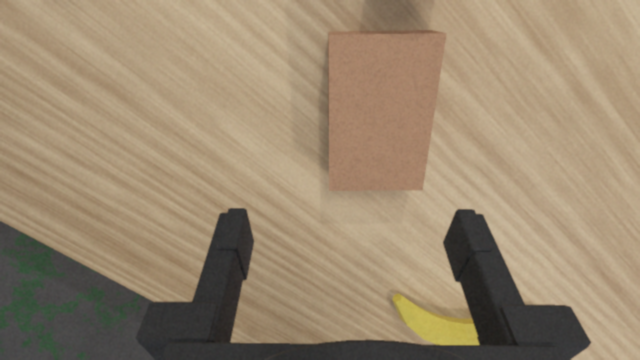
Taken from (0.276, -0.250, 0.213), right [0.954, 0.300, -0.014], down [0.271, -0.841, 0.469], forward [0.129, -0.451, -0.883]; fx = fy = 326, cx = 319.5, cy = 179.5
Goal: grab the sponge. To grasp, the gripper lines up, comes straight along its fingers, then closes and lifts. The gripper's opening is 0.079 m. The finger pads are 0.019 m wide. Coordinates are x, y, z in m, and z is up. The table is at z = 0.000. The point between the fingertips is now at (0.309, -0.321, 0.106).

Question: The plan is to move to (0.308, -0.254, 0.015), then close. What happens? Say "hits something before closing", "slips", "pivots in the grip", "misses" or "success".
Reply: success

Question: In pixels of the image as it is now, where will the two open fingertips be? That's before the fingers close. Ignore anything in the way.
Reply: (307, 35) and (450, 35)

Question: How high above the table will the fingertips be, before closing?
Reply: 0.015 m

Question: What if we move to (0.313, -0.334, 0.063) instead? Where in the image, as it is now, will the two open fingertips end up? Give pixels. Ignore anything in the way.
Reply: (270, 198) and (417, 199)

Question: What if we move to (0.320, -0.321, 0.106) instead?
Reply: (279, 232) and (474, 233)
